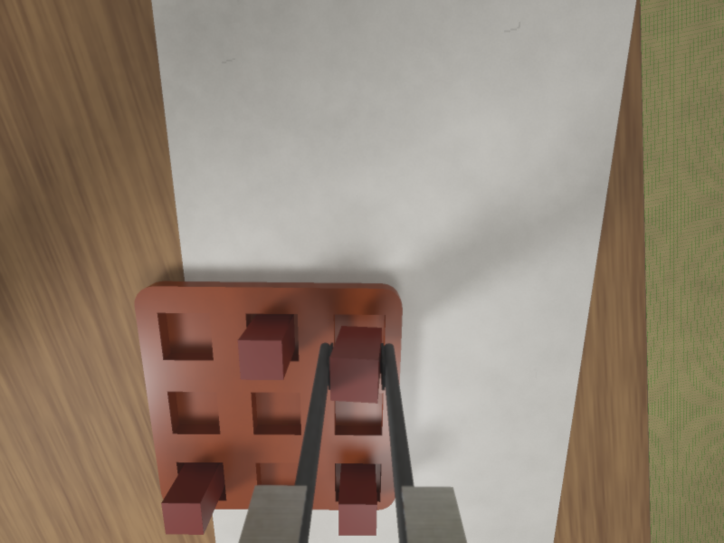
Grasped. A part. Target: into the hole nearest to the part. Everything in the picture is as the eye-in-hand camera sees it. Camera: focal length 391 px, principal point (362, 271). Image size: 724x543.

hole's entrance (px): (359, 338)
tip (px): (361, 345)
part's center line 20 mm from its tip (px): (357, 363)
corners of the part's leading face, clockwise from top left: (341, 325), (382, 327), (381, 364), (341, 362)
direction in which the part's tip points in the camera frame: [0.09, -0.25, 0.96]
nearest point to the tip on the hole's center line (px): (359, 347)
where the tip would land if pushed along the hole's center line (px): (361, 336)
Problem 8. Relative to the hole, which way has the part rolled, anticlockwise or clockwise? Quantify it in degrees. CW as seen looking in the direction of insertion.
0 deg
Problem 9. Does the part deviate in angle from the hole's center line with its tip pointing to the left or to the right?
right
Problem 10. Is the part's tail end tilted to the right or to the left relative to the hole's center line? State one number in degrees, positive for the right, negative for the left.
-5
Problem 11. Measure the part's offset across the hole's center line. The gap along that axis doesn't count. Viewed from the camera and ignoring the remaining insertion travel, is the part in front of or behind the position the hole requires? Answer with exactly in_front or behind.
in_front
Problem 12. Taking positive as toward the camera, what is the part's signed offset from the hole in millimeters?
+1.2 mm
